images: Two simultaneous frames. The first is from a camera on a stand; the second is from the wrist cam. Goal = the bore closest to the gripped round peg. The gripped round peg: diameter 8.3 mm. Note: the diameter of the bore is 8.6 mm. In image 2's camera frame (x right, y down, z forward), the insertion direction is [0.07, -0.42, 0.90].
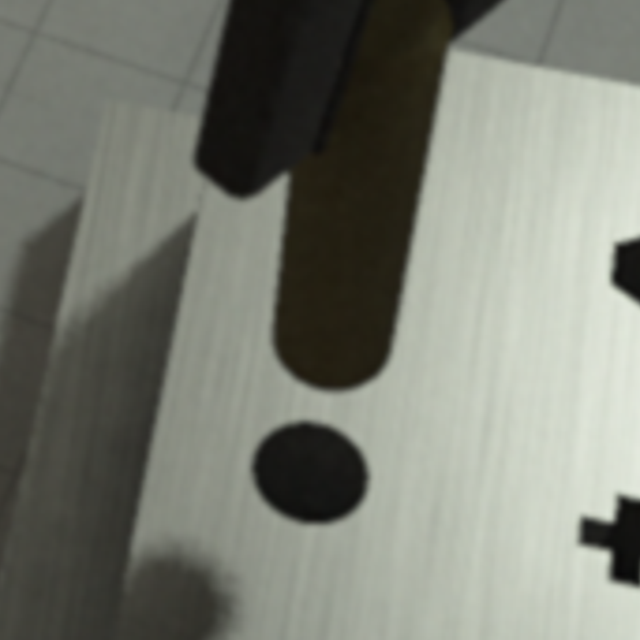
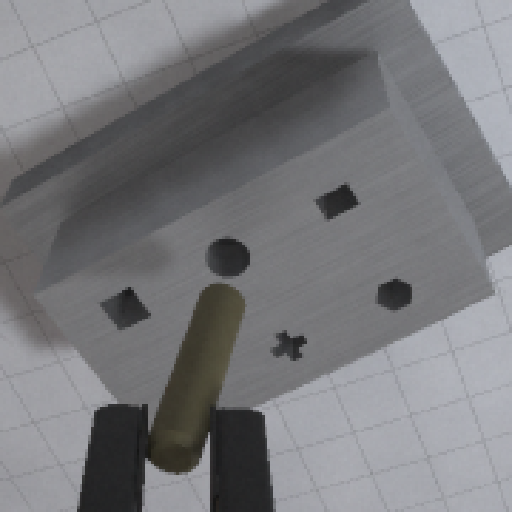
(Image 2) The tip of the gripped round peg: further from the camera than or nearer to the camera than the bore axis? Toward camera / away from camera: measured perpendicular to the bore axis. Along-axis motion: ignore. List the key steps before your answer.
Image 2: tip at (222, 300), bore at (227, 257)
Image 1: tip at (331, 344), bore at (310, 472)
Let g be the gap along the axis, d the offset away from image 2's camera, and s the offset to the right in image 2
s ≈ -0.1 mm
In image 2 it looks 7.5 mm out along the axis: 0.5 g + 0.87 d = 7.5
In image 1 it looks 8.8 mm out along the axis: 0.49 g - 0.43 d + 0.76 s = 8.8
Solving: g = 17.1 mm, d = -1.2 mm
Answer: Nearer
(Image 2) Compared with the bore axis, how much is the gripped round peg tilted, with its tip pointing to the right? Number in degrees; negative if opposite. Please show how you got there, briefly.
Tip at (222, 300)
30 mm back along its center line: (189, 402)
If it were straight, that would be at (212, 404)
The difference has a component of 23.5 px to the left
At about 6.61 px/mm, that's 23.5 / 6.61 = 3.6 mm
Its back end leans asin(3.6 / 30) = 7° that way, so its tip points to the right
Answer: 7
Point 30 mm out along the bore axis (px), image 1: (375, 256)
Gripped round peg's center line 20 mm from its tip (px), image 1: (351, 208)
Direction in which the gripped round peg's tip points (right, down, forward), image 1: [0.08, 0.51, 0.85]
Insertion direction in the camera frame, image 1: [-0.01, 0.58, 0.81]
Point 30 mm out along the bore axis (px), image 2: (219, 348)
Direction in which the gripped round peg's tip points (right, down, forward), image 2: [0.19, -0.41, 0.89]
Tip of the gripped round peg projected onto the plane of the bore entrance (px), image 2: (227, 252)
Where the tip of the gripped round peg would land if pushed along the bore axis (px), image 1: (297, 462)
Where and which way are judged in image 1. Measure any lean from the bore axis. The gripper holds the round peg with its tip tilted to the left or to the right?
The tip is tilted to the right.
